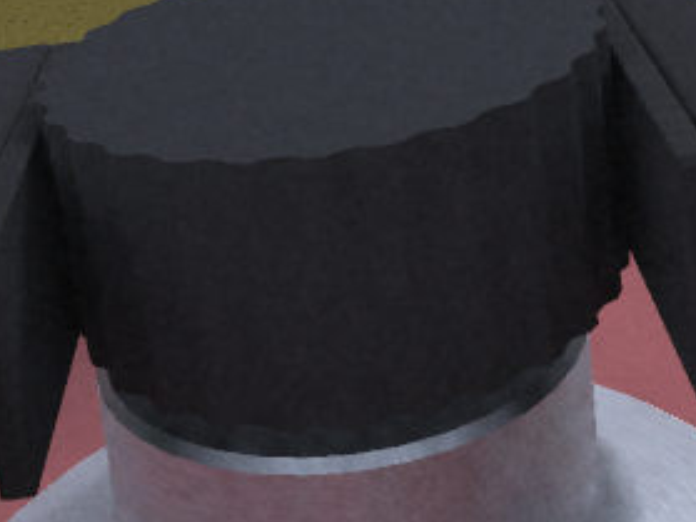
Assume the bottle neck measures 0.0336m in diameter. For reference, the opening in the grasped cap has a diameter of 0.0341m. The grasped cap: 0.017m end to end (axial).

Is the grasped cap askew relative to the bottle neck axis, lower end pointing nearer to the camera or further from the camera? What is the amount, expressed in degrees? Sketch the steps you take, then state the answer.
If it were straight, the grasped cap would be seen about 64° from end-on
It's seen about 62° from end-on
Its back end leans 64 - 62 = 2° nearer to the camera, so its lower end points further from the camera
So: 2° further

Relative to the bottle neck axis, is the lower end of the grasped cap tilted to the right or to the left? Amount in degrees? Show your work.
Lower end at (354, 266)
10 mm back along its center line: (334, 133)
If it were straight, that would be at (339, 131)
The difference has a component of 5.3 px to the left
At about 14.59 px/mm, that's 5.3 / 14.59 = 0.4 mm
Its back end leans asin(0.4 / 10) = 2° that way, so its lower end points to the right
So: 2° right

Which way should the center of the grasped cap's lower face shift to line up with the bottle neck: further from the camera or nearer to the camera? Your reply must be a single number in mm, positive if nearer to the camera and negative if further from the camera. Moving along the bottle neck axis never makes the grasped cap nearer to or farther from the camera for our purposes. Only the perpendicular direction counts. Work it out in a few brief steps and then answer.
Lower end at (354, 266), bottle neck at (340, 317)
Gap along the axis ≈ 2.4 mm
Pushed straight on, it lands at (357, 298)
Its miss has a component of 17.3 px further from the camera
Scale that way ≈ 7.04 px/mm
Offset = 17.3 / 7.04 = 2.5 mm
So: +2.5
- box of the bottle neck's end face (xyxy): [105, 214, 576, 457]
